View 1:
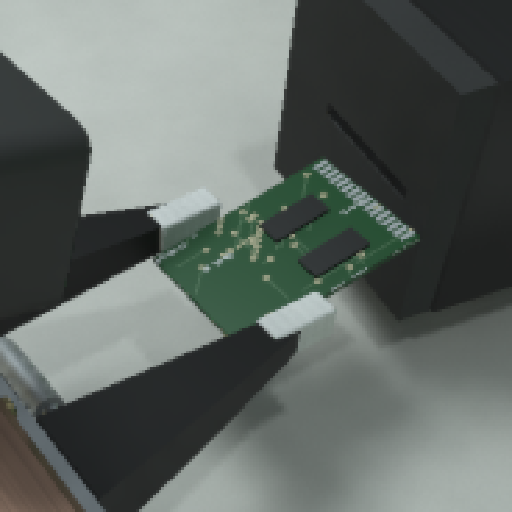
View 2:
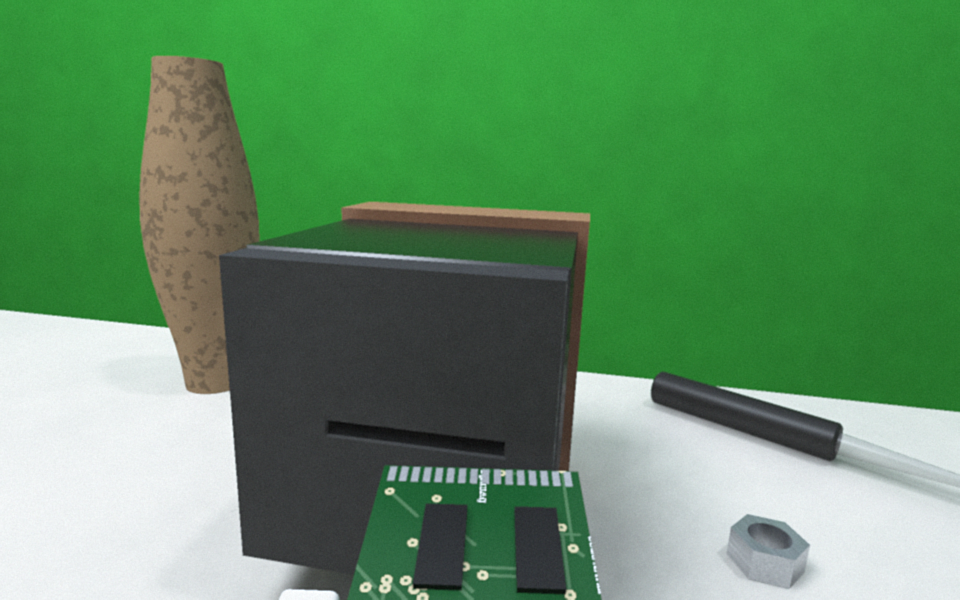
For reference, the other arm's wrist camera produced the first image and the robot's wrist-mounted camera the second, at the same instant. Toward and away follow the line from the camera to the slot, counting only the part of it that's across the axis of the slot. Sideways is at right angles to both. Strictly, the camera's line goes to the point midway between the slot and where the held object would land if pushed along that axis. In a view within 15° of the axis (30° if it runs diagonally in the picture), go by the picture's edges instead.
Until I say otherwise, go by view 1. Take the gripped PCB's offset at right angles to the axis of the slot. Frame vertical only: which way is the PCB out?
Toward the bottom
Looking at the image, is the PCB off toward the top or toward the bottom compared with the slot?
It's off toward the bottom of the image.
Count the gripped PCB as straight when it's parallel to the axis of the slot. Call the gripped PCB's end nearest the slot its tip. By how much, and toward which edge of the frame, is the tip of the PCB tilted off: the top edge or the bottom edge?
13° toward the top edge
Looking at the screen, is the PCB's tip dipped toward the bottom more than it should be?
No
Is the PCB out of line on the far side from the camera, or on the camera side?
On the camera side, 10 mm.
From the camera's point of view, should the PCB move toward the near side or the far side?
Toward the far side.
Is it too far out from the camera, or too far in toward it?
Too far in toward the camera, 10 mm.
